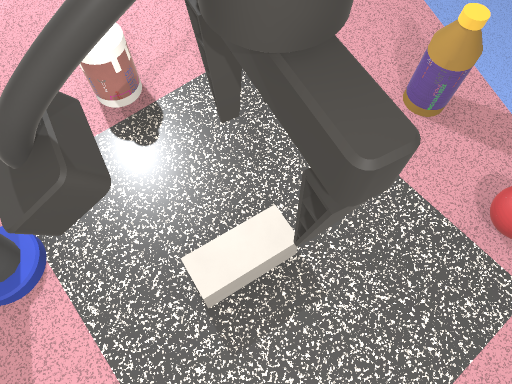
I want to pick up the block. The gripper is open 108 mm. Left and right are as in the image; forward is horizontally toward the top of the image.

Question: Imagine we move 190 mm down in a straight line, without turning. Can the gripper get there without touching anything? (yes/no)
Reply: yes
